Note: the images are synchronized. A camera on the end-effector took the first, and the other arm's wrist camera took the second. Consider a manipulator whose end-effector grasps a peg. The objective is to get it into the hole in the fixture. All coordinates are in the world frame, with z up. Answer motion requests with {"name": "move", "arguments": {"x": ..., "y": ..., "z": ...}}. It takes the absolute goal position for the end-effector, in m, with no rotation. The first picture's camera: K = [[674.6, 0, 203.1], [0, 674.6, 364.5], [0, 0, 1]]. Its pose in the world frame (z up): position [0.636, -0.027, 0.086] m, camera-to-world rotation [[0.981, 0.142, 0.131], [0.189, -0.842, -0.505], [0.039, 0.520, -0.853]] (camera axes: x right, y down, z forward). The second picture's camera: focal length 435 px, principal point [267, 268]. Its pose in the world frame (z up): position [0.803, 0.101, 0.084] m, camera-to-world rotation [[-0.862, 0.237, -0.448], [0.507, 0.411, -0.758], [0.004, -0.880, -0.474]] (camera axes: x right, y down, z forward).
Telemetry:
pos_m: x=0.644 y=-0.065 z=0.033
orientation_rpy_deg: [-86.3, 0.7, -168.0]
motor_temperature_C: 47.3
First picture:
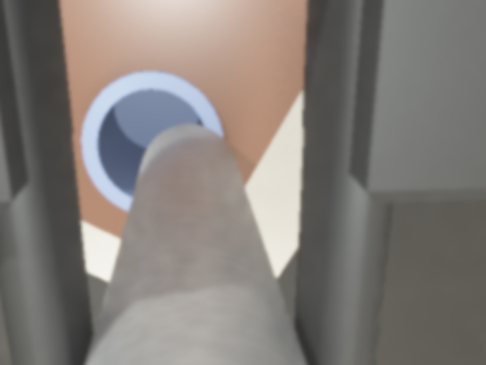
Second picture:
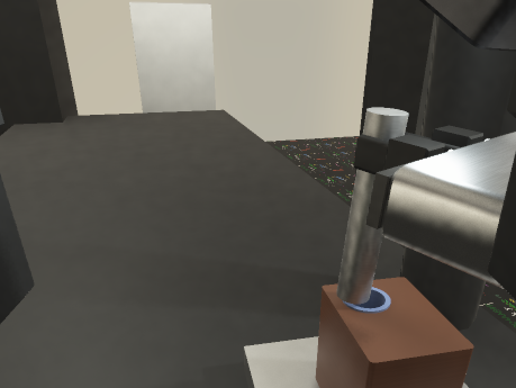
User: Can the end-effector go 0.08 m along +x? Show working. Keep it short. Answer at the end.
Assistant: Now at x=0.644 y=-0.065 z=0.033
Move by x=0.080 y=0.000 z=0.000
x: 0.644 + 0.080 = 0.724
y: -0.065 + 0.000 = -0.065
z: 0.033 + 0.000 = 0.033
So: {"name": "move", "arguments": {"x": 0.724, "y": -0.065, "z": 0.033}}
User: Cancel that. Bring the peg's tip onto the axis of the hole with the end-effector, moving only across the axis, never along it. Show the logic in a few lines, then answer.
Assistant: Now at x=0.644 y=-0.065 z=0.033
Move by x=-0.008 y=0.003 z=0.000
x: 0.644 - 0.008 = 0.636
y: -0.065 + 0.003 = -0.062
z: 0.033 + 0.000 = 0.033
So: {"name": "move", "arguments": {"x": 0.636, "y": -0.062, "z": 0.033}}
